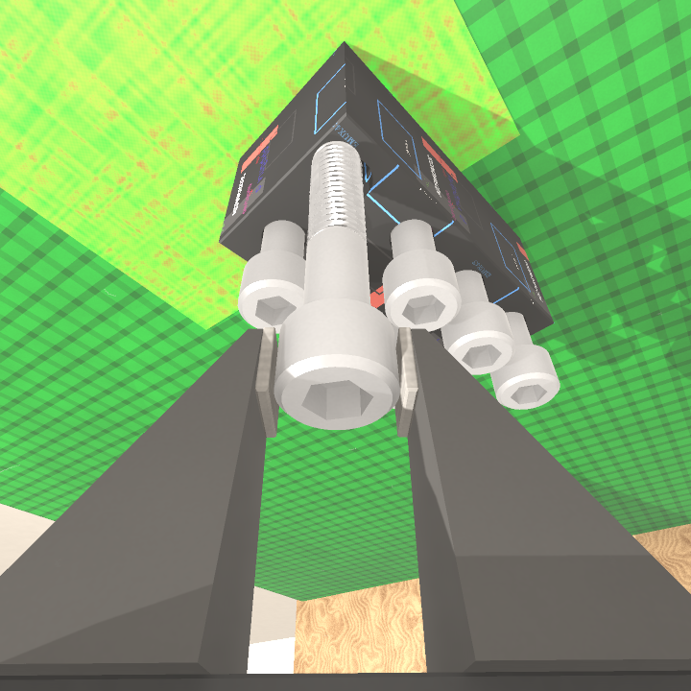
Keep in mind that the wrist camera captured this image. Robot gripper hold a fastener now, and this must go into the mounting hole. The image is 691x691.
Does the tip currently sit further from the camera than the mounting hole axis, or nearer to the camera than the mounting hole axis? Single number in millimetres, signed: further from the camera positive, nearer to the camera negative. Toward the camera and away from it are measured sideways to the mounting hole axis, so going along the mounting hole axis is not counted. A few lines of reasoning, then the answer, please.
Tip at (336, 163), mounting hole at (348, 180)
Gap along the axis ≈ 6.6 mm
Pushed straight in, it lands at (336, 153)
Its miss has a component of 27.5 px nearer to the camera
Scale that way ≈ 2.81 px/mm
Offset = 27.5 / 2.81 = 9.8 mm
=> -9.8
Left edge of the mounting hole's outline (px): (323, 181)
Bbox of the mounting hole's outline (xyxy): [323, 157, 373, 202]
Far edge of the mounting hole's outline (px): (348, 202)
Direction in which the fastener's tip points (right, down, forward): [-0.01, -0.76, 0.65]
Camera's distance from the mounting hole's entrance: 17.5 cm
